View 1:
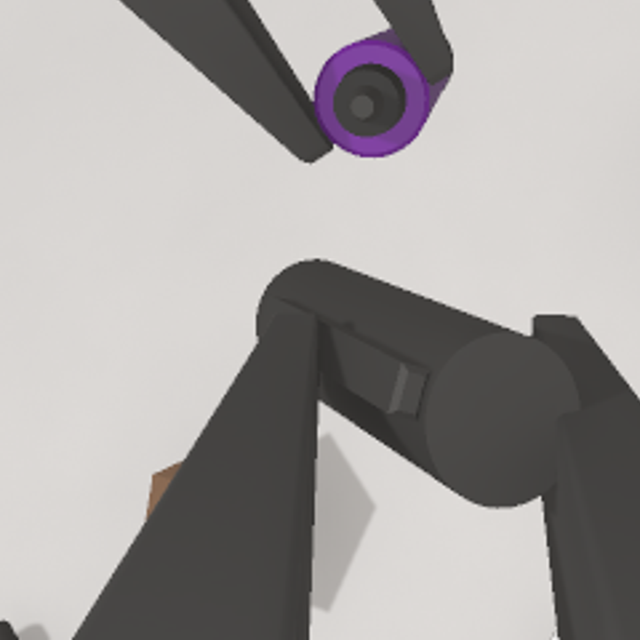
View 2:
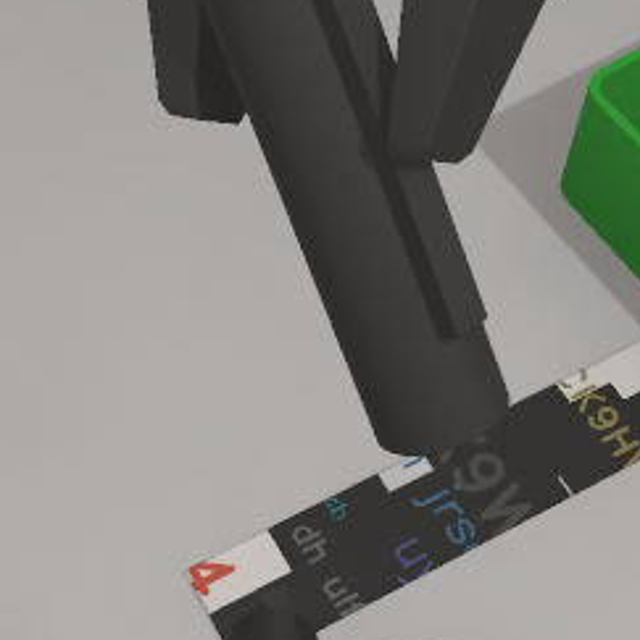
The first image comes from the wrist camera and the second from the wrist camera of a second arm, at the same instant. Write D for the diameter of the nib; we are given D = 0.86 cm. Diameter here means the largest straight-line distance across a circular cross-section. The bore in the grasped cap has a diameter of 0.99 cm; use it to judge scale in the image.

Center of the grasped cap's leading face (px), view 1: (313, 320)
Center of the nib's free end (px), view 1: (362, 106)
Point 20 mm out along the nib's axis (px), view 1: (345, 122)
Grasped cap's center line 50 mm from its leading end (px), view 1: (499, 417)
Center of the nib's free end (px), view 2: (274, 596)
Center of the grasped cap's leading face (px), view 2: (443, 419)
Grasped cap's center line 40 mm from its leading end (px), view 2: (291, 21)
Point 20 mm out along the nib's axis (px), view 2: (278, 403)
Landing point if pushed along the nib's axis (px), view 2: (438, 480)
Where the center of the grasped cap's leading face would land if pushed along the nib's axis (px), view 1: (320, 307)

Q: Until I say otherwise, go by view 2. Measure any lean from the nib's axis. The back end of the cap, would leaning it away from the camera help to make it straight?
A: No

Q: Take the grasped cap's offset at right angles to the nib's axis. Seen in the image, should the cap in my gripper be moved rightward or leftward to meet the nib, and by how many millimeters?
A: Leftward, 14 mm

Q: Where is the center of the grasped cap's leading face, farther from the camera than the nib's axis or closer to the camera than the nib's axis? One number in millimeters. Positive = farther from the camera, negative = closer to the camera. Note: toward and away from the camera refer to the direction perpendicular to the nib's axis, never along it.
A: 18

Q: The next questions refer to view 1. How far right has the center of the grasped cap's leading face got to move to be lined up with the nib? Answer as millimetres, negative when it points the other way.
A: 5

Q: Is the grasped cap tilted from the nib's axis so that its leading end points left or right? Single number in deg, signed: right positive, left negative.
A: -23

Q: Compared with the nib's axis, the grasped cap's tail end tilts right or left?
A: Right
